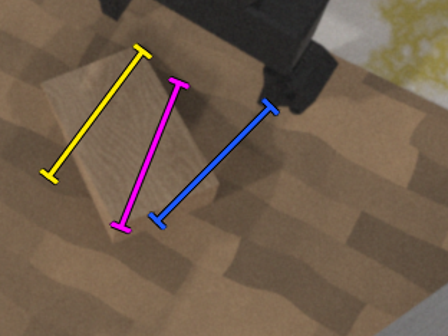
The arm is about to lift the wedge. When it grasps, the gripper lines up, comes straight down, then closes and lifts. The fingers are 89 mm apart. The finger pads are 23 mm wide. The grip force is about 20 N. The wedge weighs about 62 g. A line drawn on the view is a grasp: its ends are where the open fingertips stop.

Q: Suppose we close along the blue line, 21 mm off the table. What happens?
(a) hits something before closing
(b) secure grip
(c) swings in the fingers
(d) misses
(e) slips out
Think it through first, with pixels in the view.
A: Open fingertips: (157, 220) and (270, 106)
Way in: a finger hits the wedge at (150, 208).
Answer: a
